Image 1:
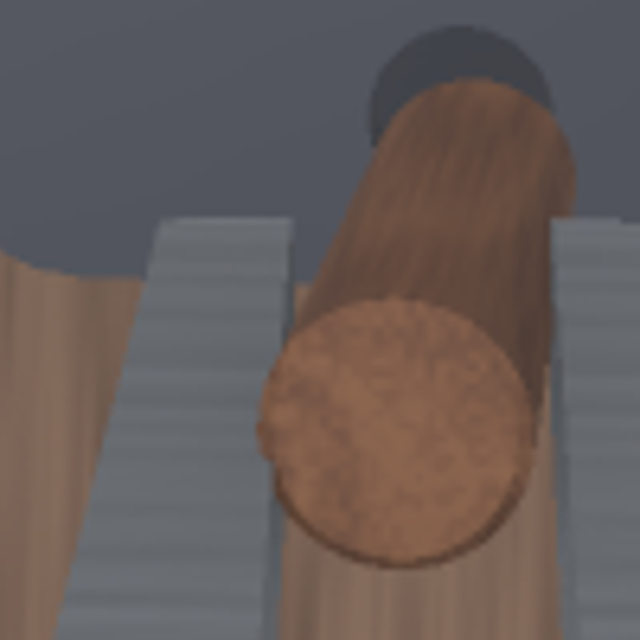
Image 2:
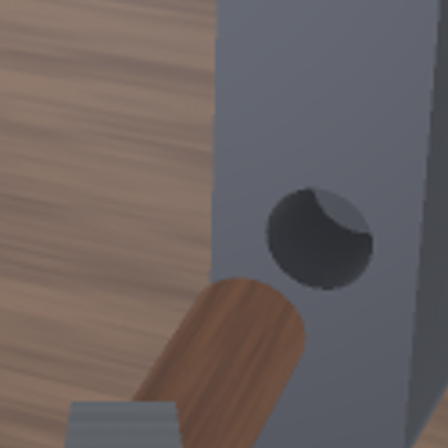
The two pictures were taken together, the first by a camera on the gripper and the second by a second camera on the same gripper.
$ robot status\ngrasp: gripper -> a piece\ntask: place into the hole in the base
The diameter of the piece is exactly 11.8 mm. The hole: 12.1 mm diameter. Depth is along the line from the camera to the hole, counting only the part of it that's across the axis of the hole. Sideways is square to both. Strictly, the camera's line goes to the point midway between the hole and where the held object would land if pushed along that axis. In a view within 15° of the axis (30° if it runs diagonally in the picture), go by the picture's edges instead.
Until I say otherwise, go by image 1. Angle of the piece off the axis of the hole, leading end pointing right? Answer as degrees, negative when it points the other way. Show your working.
Leading end at (474, 177)
50 mm back along its center line: (403, 409)
If it were straight, that would be at (492, 351)
The difference has a component of 88.9 px left
At about 23.13 px/mm, that's 88.9 / 23.13 = 3.8 mm
Its rear end leans asin(3.8 / 50) = 4° that way, so its leading end points right
Final answer: 4
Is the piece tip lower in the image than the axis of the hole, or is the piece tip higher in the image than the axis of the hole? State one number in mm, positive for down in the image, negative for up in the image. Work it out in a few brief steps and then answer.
Leading end at (474, 177), hole at (460, 118)
Gap along the axis ≈ 22.7 mm
Pushed straight in, it lands at (469, 125)
Its miss has a component of 6.4 px down in the image
Scale that way ≈ 15.25 px/mm
Offset = 6.4 / 15.25 = 0.4 mm
Final answer: 0.4
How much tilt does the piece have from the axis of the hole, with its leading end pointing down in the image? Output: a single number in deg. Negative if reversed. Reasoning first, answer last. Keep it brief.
Leading end at (474, 177)
50 mm back along its center line: (403, 409)
If it were straight, that would be at (492, 351)
The difference has a component of 61.4 px down in the image
At about 22.77 px/mm, that's 61.4 / 22.77 = 2.7 mm
Its rear end leans asin(2.7 / 50) = 3° that way, so its leading end points up in the image
Final answer: -3
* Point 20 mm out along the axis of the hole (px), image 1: (464, 163)
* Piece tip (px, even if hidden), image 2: (250, 325)
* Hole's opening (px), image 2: (318, 239)
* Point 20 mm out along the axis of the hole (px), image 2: (255, 318)
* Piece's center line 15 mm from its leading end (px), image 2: (202, 407)
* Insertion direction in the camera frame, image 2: [0.47, -0.42, 0.78]
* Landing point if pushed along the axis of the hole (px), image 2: (322, 235)
